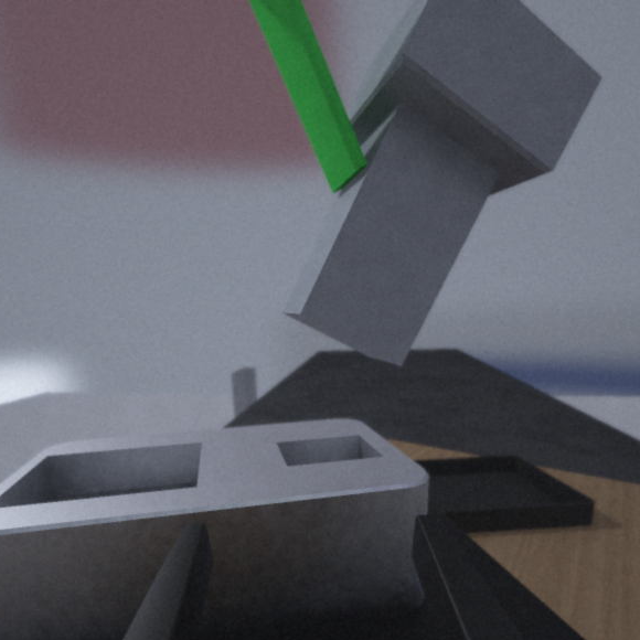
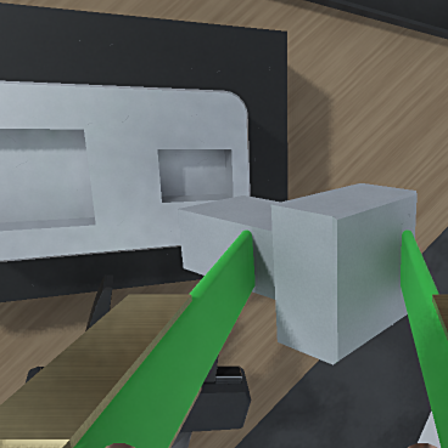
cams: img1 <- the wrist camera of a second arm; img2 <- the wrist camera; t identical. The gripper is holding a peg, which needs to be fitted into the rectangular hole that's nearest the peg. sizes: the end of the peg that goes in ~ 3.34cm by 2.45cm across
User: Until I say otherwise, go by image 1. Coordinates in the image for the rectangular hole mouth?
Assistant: (326, 449)

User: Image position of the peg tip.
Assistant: (338, 337)

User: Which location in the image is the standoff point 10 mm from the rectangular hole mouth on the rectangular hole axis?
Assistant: (326, 423)

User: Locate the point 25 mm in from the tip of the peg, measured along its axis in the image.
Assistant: (375, 261)

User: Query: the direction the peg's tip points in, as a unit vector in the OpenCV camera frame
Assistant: [-0.43, 0.90, 0.11]

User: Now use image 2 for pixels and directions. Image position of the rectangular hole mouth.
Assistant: (197, 175)

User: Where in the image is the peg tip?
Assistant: (214, 230)

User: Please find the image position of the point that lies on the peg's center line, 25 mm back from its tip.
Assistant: (255, 240)

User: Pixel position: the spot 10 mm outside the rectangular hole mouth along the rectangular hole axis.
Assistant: (200, 178)

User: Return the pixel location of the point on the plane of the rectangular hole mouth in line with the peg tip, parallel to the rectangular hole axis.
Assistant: (198, 210)

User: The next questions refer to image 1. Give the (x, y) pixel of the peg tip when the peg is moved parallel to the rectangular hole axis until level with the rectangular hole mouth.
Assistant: (339, 466)

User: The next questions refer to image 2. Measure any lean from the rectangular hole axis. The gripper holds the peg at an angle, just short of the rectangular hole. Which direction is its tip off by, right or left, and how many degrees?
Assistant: Left, 28 degrees

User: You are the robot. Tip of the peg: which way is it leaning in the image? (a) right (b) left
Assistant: b

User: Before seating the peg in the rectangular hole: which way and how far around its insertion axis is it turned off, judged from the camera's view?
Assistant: counterclockwise 2°

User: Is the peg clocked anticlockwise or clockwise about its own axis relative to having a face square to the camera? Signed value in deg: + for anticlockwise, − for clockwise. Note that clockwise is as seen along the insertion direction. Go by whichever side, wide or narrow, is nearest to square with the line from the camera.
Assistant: 24

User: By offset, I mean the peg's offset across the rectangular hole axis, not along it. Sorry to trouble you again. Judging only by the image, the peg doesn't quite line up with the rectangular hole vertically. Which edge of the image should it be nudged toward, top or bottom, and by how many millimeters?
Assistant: Top, 17 mm

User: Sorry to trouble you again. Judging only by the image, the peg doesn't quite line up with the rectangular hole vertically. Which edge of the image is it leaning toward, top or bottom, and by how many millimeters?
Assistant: Bottom, 17 mm
